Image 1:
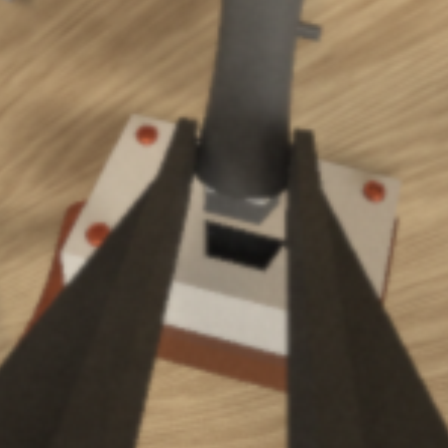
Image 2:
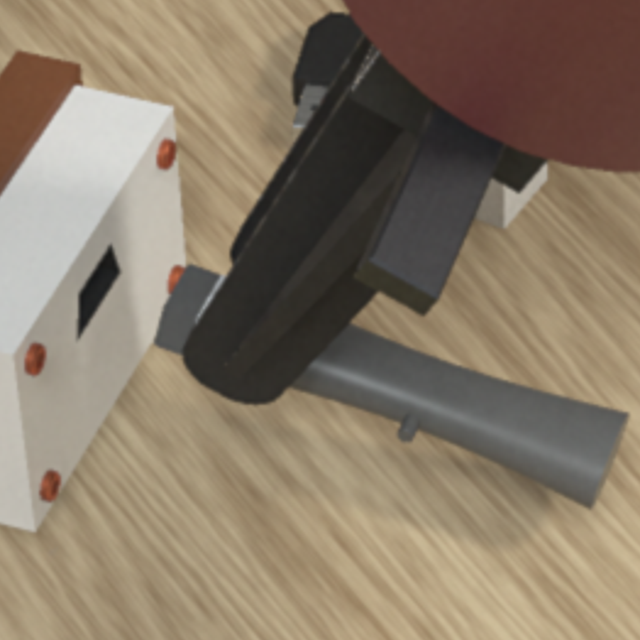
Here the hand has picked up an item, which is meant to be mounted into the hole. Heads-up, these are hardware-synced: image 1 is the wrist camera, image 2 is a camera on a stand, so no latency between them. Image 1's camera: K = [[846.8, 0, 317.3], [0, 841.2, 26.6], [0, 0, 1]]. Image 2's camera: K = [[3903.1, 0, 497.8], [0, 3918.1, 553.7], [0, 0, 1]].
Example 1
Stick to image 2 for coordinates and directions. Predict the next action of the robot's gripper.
Tilt the item's tail end 7° up in the image and 9° toward the camera, pivoting on its leading end. Move the item 0.9 mm down in the image and 1.4 mm toward the camera. Then slide it straight in.
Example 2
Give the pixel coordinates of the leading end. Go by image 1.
(236, 207)
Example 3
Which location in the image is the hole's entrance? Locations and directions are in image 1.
(240, 246)
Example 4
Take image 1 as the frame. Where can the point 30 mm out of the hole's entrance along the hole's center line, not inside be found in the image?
(250, 155)
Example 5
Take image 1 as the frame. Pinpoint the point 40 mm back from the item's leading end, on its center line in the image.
(257, 37)
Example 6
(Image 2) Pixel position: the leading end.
(172, 299)
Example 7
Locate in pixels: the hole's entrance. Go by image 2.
(97, 287)
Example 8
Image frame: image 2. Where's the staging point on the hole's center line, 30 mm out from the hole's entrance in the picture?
(270, 328)
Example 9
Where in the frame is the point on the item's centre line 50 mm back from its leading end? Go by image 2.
(463, 407)
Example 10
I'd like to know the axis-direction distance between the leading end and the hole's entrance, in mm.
12.5 mm
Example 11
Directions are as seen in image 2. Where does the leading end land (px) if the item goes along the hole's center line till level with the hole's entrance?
(101, 282)
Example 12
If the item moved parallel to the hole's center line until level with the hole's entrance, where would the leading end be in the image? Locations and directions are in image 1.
(232, 243)
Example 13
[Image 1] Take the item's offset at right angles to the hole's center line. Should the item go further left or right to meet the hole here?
right
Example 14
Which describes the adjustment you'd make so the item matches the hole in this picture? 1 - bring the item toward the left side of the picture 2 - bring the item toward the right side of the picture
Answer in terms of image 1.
2
